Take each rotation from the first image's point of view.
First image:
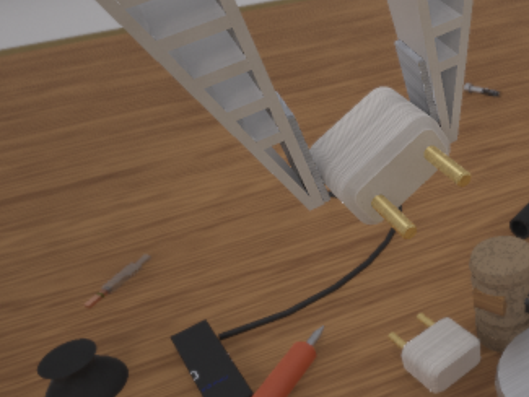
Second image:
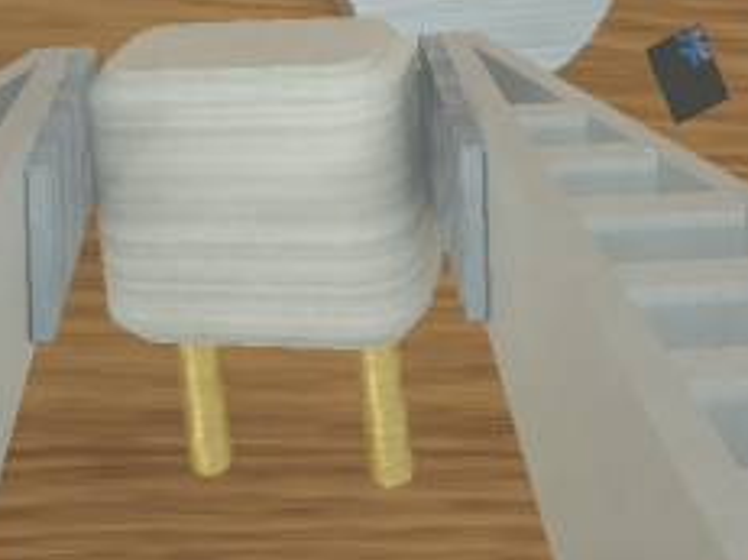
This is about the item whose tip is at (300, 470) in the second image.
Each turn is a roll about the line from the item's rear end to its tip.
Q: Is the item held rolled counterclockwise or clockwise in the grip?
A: counterclockwise
